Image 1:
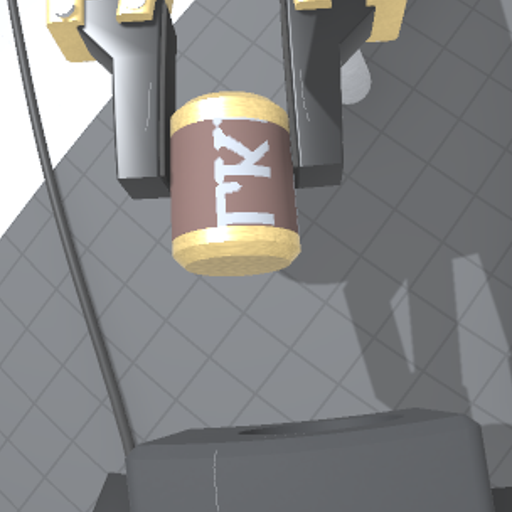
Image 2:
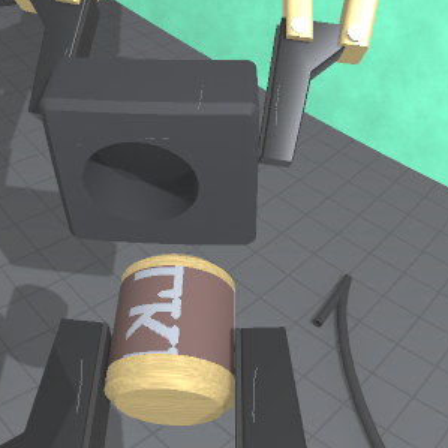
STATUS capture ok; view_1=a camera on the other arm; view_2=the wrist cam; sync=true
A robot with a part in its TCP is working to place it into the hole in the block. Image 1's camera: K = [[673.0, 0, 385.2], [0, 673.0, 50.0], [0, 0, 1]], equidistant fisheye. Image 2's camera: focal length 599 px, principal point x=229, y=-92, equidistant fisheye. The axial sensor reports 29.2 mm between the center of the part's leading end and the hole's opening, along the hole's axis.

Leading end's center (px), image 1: x=237, y=266
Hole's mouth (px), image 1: x=321, y=425
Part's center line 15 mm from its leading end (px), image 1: x=232, y=185
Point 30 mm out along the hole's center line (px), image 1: x=301, y=258
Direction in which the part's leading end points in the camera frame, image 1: [0.14, 0.87, -0.48]
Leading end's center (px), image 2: x=178, y=279
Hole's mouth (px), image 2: x=140, y=184
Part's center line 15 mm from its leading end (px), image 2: x=173, y=341
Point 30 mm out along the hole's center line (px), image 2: x=123, y=283
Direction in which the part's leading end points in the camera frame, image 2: [0.00, -0.35, 0.94]
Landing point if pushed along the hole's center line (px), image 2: x=186, y=181
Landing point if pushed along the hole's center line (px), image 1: x=254, y=432
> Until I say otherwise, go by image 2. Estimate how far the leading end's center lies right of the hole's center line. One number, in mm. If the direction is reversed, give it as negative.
+11
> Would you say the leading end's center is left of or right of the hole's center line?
Right
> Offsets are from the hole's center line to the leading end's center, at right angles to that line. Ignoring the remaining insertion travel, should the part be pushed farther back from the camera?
Yes.
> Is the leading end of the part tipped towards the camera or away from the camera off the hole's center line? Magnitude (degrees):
Towards, 0.8°
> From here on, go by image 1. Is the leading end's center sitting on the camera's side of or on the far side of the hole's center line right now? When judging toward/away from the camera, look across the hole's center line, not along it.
Camera's side
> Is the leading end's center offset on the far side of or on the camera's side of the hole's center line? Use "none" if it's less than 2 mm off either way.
none
